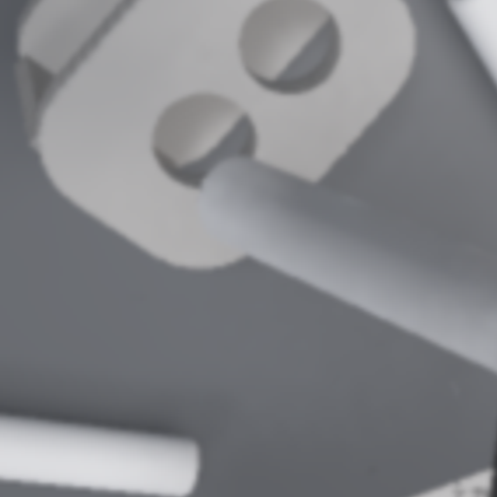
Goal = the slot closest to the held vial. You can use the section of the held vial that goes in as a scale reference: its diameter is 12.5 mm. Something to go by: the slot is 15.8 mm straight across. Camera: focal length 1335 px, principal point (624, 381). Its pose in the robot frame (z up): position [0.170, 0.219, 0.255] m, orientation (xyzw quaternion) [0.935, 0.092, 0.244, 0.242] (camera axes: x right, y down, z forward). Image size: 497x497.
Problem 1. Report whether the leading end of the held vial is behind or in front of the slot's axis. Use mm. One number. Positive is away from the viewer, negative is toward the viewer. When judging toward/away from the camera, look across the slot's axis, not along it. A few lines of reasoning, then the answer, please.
Tip at (233, 197), slot at (205, 142)
Gap along the axis ≈ 25.5 mm
Pushed straight in, it lands at (202, 133)
Its miss has a component of 9.2 px toward the viewer
Scale that way ≈ 6.21 px/mm
Offset = 9.2 / 6.21 = 1.5 mm
Final answer: -1.5

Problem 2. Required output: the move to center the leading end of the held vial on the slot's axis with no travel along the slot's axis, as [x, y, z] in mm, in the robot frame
[0.7, -1.3, 0.0]

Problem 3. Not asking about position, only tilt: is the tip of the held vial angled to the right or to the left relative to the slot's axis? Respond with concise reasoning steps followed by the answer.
Tip at (233, 197)
30 mm back along its center line: (374, 259)
If it were straight, that would be at (278, 293)
The difference has a component of 102.2 px to the right
At about 8.07 px/mm, that's 102.2 / 8.07 = 12.7 mm
Its rear end leans asin(12.7 / 30) = 25° that way, so its tip points to the left
Final answer: left

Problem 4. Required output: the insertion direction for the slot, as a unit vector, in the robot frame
[0.00, 0.00, -1.00]

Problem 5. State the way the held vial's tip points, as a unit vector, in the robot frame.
[-0.40, -0.15, -0.90]
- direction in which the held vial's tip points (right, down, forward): [-0.76, -0.34, 0.55]
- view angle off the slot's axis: 23°
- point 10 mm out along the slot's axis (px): (216, 166)
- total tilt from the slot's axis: 26°
